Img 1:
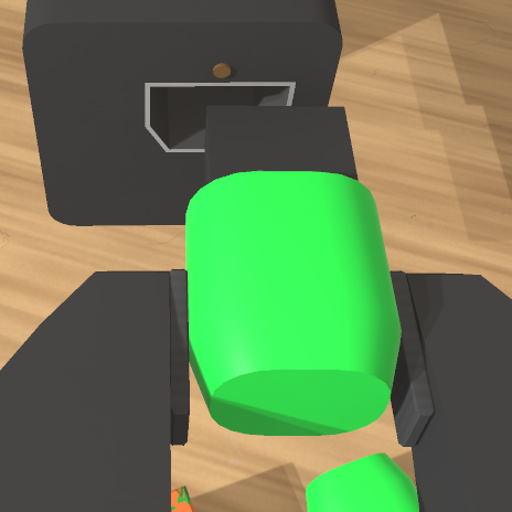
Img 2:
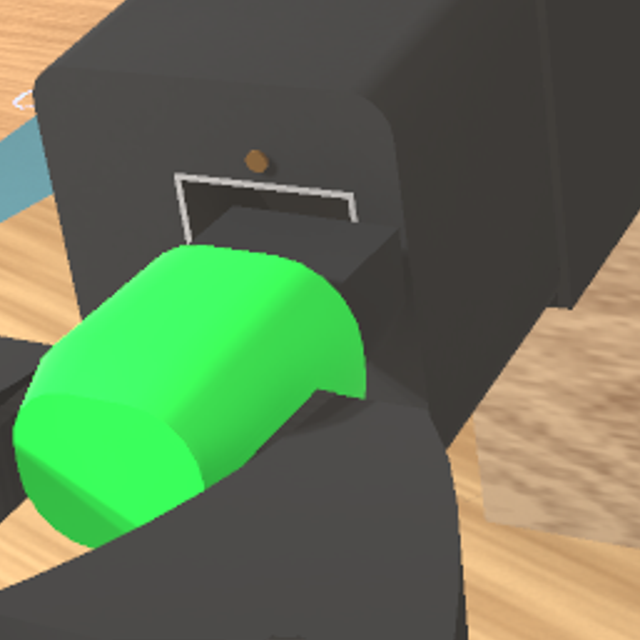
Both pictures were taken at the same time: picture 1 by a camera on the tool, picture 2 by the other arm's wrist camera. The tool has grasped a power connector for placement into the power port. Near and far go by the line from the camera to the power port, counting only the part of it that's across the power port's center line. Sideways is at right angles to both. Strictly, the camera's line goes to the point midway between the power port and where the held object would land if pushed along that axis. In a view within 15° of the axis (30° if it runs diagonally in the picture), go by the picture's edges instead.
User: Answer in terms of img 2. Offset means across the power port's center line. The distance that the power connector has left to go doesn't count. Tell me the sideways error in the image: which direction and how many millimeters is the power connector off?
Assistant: Right, 4.8 mm

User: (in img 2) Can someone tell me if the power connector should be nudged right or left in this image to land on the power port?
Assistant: It should be nudged left.

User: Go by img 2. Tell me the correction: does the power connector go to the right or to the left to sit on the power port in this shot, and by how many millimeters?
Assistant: To the left, 4.8 millimeters

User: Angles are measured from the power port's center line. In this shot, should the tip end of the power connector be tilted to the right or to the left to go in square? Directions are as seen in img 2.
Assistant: It should be tilted to the left.

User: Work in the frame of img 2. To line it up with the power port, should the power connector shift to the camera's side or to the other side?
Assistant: the other side

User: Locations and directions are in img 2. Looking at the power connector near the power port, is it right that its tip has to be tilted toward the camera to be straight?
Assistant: Yes
